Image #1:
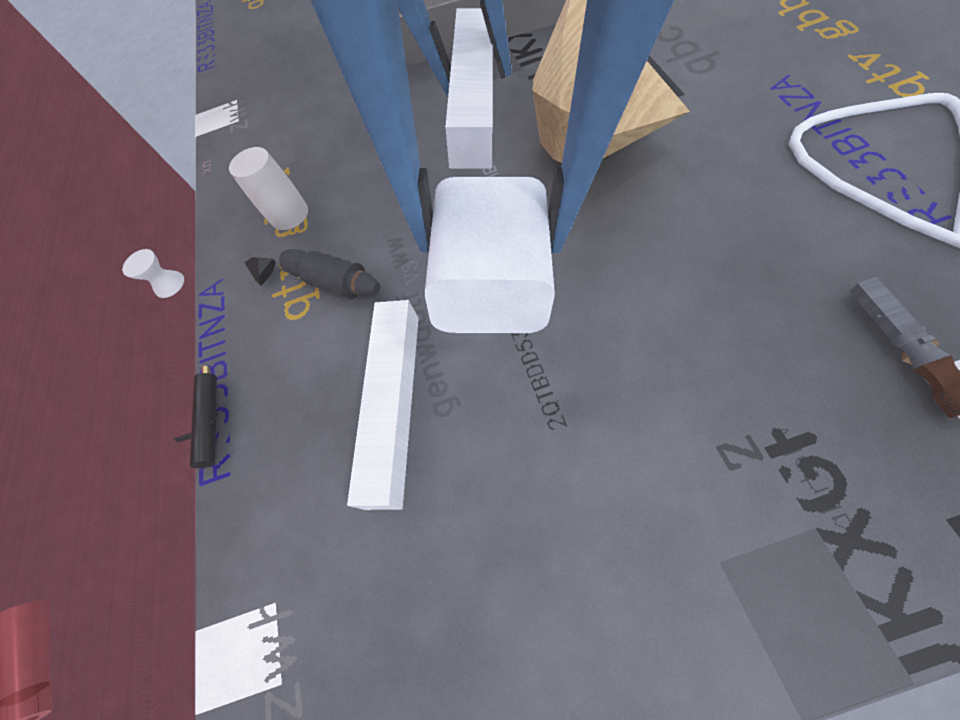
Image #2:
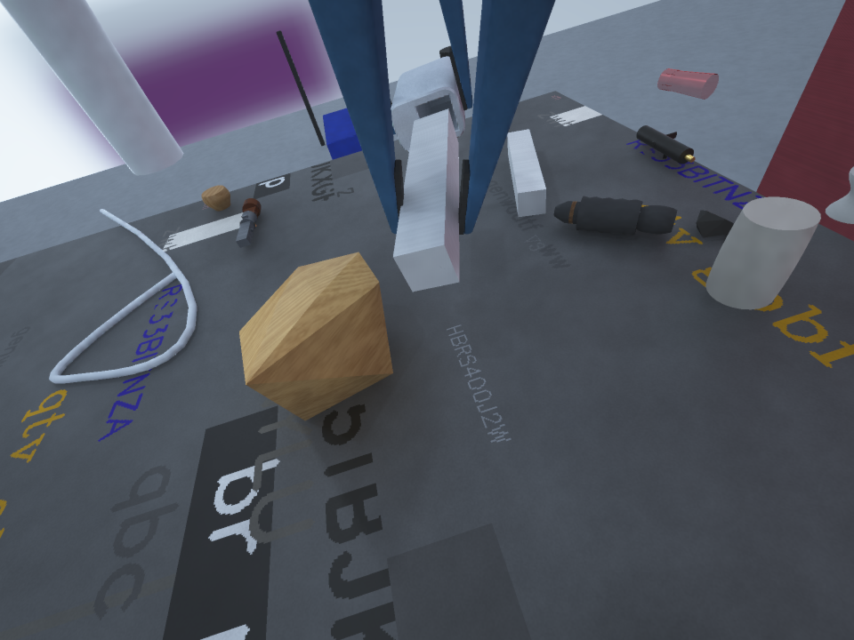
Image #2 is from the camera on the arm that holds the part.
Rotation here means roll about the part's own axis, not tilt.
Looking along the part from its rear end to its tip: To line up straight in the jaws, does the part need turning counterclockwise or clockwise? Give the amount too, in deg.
clockwise, 19°
